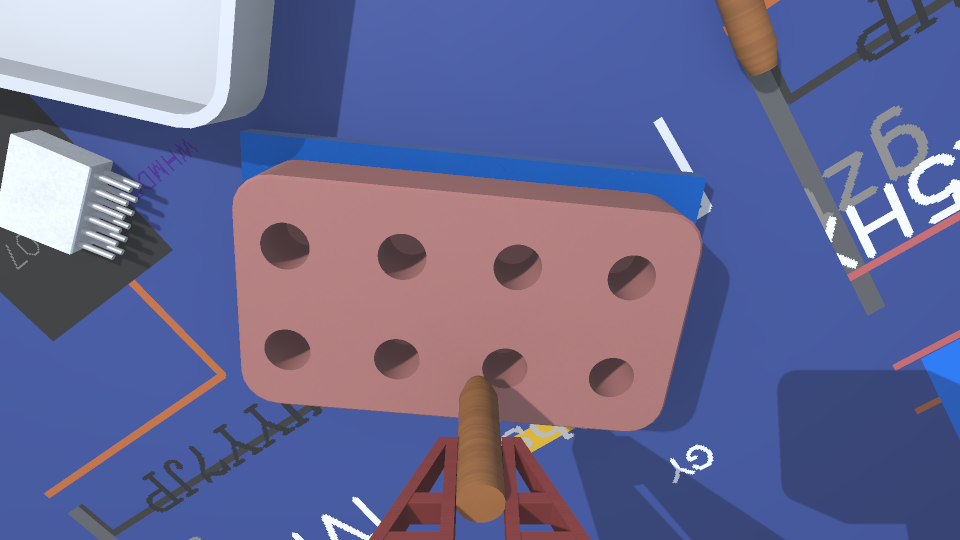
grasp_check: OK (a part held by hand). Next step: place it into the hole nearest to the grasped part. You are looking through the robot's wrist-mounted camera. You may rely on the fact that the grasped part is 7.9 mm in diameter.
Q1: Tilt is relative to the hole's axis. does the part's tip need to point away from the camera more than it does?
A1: yes

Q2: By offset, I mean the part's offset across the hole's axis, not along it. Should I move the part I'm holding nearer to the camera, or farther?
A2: I should move it nearer.

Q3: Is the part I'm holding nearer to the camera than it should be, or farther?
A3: It's farther than it should be.

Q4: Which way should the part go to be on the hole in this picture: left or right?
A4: right

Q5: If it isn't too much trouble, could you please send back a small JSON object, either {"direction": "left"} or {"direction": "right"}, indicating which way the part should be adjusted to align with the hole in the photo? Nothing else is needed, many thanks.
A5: {"direction": "right"}

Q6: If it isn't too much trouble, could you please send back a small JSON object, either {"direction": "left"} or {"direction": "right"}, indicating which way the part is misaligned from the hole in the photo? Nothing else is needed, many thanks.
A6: {"direction": "left"}
